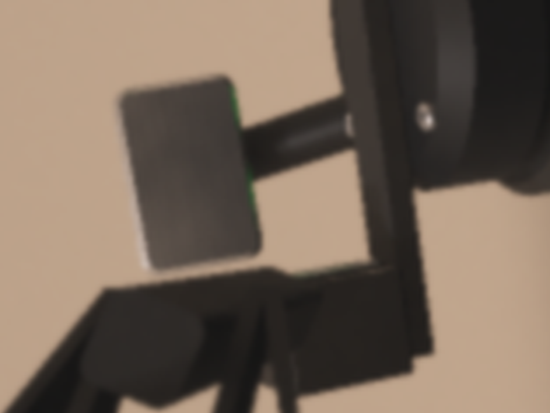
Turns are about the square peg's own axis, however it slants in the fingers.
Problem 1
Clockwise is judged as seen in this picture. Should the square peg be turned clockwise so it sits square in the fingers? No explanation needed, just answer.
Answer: no
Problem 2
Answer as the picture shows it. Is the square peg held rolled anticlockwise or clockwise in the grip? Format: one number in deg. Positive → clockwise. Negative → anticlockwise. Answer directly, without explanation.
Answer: 24
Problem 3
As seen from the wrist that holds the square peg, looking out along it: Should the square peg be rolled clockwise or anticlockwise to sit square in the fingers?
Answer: anticlockwise
